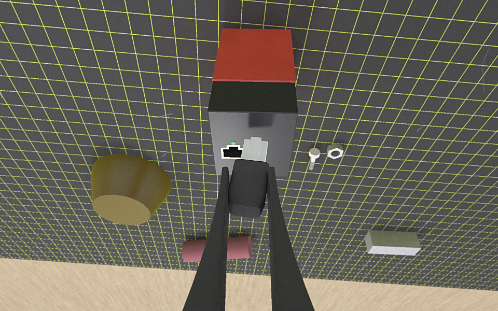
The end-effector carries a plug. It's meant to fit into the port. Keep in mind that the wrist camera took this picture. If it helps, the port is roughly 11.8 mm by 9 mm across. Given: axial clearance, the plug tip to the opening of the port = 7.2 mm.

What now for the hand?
Tilt the plug's back end 6 deg right and 3 deg closer to the camera, pivoting on its tip. Shift the plug 0.0115 m left and 0.0161 m farther from the camera. Then slide it straight in.
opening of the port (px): (233, 153)
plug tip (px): (256, 144)
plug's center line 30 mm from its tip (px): (247, 194)
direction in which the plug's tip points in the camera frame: [0.14, -0.77, 0.62]
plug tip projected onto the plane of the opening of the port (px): (256, 134)
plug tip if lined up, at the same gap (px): (232, 163)
